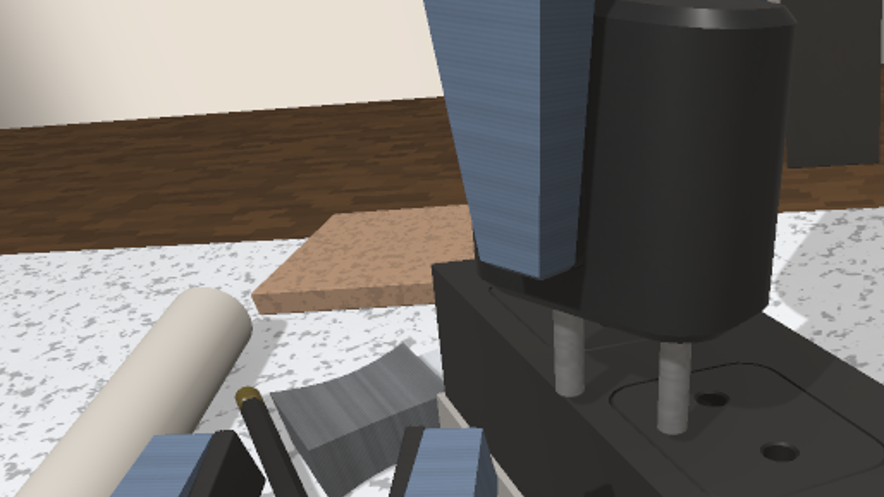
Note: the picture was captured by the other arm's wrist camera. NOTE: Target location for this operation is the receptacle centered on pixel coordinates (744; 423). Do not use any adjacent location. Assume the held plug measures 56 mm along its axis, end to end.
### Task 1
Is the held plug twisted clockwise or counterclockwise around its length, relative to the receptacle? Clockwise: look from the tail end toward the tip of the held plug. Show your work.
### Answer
Across its tip, its midline runs from (559, 388) to (684, 434)
Matched to the receptacle, that would run from (586, 379) to (656, 445)
So it's rolled about 26° counterclockwise
Answer: Counterclockwise
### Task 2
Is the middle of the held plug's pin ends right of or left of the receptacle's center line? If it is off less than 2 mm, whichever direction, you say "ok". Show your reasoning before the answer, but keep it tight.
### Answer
Tip at (619, 410), receptacle at (744, 423)
Gap along the axis ≈ 2.7 mm
Pushed straight in, it lands at (619, 426)
Its miss has a component of 124.4 px left
Scale that way ≈ 6.52 px/mm
Offset = 124.4 / 6.52 = 19.1 mm
Answer: Left
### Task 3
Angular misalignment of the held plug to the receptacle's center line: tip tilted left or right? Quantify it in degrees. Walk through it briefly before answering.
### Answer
Tip at (619, 410)
50 mm back along its center line: (623, 45)
If it were straight, that would be at (620, 45)
The difference has a component of 2.5 px right
At about 8.29 px/mm, that's 2.5 / 8.29 = 0.3 mm
Its tail end leans asin(0.3 / 50) = 0° that way
Answer: 0 degrees
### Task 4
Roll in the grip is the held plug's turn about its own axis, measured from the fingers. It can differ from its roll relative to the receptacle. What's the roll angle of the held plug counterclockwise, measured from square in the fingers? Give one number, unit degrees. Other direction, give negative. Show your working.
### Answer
Across its tip, its midline runs from (559, 388) to (684, 434)
Square in the fingers, that would run from (559, 388) to (684, 434)
So it's rolled about 0°
Answer: 0
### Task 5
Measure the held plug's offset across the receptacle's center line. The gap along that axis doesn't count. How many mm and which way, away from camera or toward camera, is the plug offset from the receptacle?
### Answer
2.7 mm toward the camera.
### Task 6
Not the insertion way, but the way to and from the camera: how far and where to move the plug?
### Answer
2.7 mm farther from the camera
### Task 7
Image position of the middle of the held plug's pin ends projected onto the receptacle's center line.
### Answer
(745, 408)
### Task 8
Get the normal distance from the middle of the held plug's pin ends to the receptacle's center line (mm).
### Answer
19.3 mm
